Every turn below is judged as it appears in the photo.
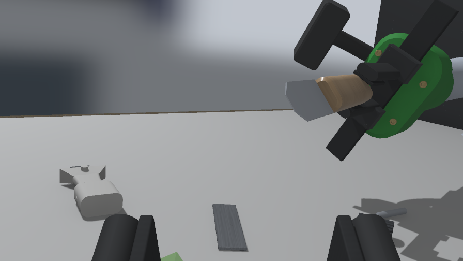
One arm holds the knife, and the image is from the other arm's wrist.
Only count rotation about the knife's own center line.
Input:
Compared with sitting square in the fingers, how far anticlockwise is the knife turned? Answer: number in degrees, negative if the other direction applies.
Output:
-23
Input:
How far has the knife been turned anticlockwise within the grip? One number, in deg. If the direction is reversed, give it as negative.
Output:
-23
